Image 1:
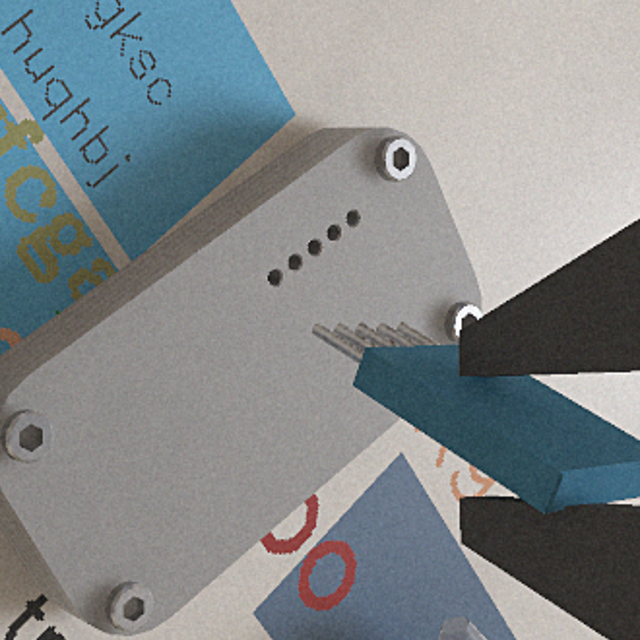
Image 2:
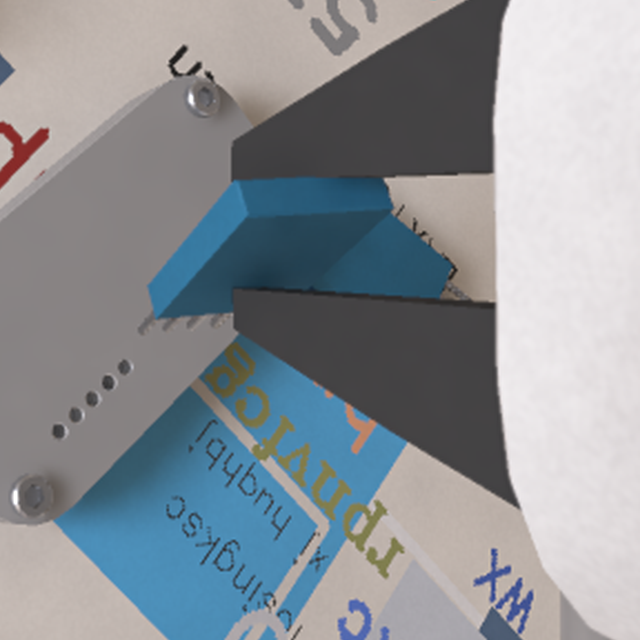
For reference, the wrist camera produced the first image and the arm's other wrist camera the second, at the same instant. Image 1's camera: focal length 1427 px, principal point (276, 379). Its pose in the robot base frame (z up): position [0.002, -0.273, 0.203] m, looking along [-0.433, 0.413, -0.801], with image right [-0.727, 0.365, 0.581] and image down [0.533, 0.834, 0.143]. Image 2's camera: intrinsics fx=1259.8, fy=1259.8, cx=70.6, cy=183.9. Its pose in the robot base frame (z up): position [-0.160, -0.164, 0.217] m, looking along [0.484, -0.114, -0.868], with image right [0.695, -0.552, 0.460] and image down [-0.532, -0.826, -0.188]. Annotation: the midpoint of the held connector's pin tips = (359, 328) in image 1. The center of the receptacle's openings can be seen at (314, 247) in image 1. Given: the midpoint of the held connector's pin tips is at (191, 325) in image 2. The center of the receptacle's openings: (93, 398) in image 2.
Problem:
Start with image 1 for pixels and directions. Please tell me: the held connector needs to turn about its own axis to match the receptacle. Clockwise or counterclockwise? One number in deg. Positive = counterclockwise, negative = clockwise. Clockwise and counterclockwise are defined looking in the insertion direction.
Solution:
35
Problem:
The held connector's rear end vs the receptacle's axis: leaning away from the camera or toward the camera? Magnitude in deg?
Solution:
Away, 9°
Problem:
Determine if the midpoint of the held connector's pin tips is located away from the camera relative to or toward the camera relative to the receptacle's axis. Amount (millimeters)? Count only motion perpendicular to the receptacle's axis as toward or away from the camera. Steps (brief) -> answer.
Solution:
Image 1: leading end at (359, 328), receptacle at (314, 247)
Image 2: leading end at (191, 325), receptacle at (93, 398)
Let g be the gap along the axis, d the offset away from image 1's camera, and s the offset downward in image 1
s ≈ 8.7 mm
In image 1 it looks 6.2 mm out along the axis: 0.61 g + 0.79 d - 0.03 s = 6.2
In image 2 it looks 13.7 mm out along the axis: 0.48 g - 0.88 d + 0.06 s = 13.7
Solving: g = 17.6 mm, d = -5.4 mm
Answer: Toward, 5.4 mm
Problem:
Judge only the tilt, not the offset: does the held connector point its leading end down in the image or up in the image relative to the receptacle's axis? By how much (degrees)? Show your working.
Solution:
Leading end at (359, 328)
30 mm back along its center line: (558, 452)
If it were straight, that would be at (553, 363)
The difference has a component of 90.3 px down in the image
At about 10.09 px/mm, that's 90.3 / 10.09 = 8.9 mm
Its rear end leans asin(8.9 / 30) = 17° that way, so its leading end points up in the image
Answer: Up, 17°
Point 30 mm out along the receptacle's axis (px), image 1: (480, 266)
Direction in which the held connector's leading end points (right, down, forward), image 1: [-0.63, -0.44, 0.64]
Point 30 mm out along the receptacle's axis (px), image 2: (212, 388)
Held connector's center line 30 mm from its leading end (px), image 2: (289, 222)
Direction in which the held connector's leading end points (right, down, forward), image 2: [-0.29, 0.48, 0.83]
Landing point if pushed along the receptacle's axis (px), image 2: (124, 337)
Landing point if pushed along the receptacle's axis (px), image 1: (270, 312)
